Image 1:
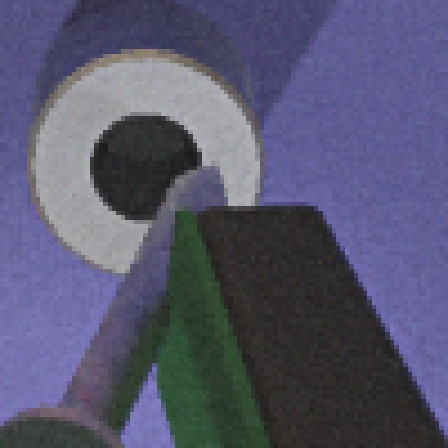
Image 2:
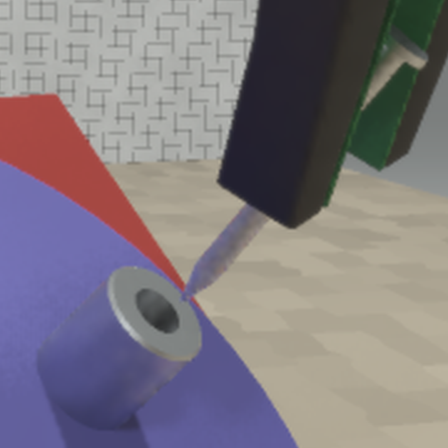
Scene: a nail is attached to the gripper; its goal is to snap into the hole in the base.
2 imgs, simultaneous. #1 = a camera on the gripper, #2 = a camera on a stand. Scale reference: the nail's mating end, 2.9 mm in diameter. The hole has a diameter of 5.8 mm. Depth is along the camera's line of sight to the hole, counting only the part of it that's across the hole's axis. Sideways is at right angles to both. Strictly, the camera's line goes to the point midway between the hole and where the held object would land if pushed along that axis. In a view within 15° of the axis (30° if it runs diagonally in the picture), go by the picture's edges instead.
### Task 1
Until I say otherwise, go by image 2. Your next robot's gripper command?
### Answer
Swing the nail's tail end 5 degrees toward the bottom of the picture and 12 degrees nearer to the camera, pivoting on its tip. Move the nail 3.4 mm further from the camera. Then slide it straight in.
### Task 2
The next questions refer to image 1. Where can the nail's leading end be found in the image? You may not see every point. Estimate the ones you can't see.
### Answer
[214, 167]
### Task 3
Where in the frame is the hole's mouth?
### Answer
[146, 168]
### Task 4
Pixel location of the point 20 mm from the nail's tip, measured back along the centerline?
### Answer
[133, 330]
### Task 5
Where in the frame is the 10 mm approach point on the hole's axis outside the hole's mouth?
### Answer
[148, 221]
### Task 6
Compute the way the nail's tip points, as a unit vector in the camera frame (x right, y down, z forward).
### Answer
[0.33, -0.26, 0.91]
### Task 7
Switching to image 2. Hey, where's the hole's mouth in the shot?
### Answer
[157, 310]
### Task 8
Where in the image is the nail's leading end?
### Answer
[180, 301]
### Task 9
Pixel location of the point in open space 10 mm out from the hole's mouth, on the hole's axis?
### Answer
[216, 253]
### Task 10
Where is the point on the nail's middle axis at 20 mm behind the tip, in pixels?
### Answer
[303, 157]
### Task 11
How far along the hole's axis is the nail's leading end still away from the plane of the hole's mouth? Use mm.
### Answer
5.0 mm
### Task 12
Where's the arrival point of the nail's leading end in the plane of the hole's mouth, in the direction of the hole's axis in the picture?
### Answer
[151, 330]
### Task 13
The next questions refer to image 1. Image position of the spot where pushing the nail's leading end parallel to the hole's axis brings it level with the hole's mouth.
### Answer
[210, 142]
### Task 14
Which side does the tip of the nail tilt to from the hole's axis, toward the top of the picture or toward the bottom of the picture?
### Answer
up
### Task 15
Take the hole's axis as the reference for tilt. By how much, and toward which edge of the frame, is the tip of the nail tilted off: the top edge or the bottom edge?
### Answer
7° toward the top edge
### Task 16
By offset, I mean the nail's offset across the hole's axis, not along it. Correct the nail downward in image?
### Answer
Yes
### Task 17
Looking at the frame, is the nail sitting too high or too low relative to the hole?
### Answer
Too high
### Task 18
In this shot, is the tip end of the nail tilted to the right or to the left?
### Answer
It's tilted to the right.
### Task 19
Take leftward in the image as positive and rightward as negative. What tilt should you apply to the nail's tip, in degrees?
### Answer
12°
